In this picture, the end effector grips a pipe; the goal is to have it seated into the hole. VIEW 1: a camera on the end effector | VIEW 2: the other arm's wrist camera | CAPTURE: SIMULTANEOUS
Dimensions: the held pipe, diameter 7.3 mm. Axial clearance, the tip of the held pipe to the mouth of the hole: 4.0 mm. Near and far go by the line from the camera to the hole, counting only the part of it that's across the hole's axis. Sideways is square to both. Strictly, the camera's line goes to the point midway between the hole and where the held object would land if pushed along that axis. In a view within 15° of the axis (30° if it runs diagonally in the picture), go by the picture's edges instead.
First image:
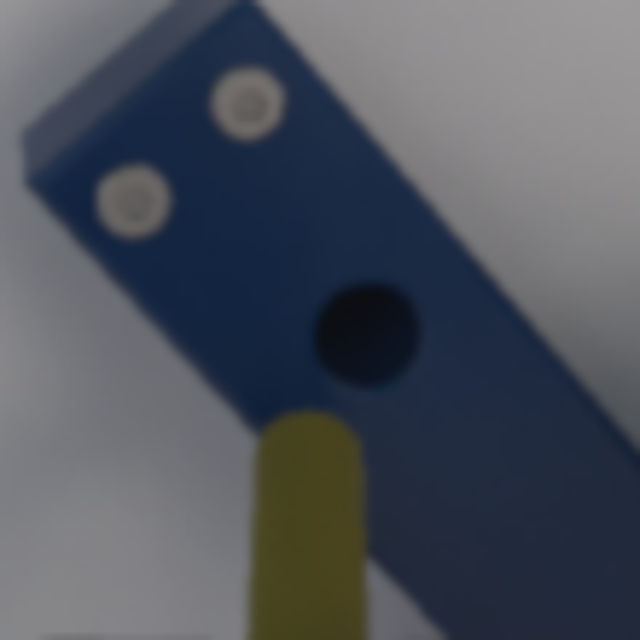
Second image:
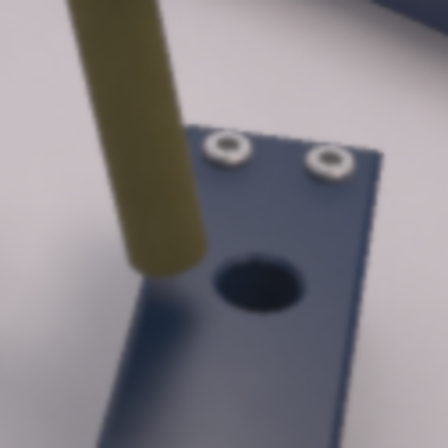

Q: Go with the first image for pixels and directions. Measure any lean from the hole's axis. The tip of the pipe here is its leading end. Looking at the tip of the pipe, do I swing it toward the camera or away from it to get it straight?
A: Away
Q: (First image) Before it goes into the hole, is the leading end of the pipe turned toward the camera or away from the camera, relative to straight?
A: toward
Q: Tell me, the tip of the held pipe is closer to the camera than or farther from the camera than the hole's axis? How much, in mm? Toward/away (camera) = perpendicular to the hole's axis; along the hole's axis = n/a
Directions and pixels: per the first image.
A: farther, 4.3 mm
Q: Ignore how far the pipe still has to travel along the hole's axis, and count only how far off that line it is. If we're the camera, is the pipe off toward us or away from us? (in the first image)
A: away from us
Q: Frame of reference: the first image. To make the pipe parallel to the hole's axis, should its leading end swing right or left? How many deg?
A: left, 12°
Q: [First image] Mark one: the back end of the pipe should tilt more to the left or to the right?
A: right
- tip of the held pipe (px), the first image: (308, 458)
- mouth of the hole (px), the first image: (369, 338)
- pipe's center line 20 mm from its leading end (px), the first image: (308, 627)
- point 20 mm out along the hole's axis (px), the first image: (428, 434)
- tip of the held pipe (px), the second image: (167, 251)
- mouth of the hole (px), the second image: (259, 282)
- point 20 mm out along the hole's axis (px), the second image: (281, 99)
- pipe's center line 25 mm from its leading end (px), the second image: (115, 13)
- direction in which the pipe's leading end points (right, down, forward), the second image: [0.21, 0.72, 0.66]
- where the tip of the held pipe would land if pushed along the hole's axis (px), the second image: (164, 285)
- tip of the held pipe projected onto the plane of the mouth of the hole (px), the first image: (299, 438)
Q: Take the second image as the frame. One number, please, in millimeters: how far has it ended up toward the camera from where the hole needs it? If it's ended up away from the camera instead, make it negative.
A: +1.6 mm
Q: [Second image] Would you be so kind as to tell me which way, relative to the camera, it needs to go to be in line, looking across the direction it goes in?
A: Away from the camera
